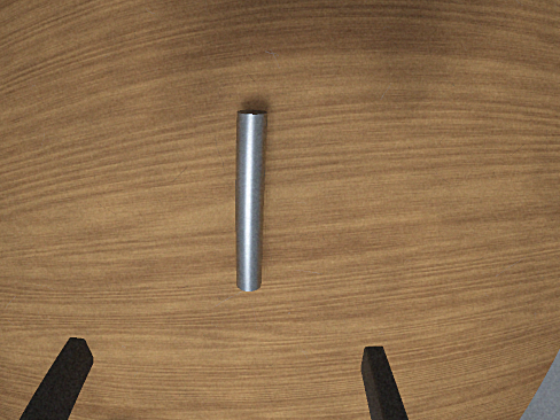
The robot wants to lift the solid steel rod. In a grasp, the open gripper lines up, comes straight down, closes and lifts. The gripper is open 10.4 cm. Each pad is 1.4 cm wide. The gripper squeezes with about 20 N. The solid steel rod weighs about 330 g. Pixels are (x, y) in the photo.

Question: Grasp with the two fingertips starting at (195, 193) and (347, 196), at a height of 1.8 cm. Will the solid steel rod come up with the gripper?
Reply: No.
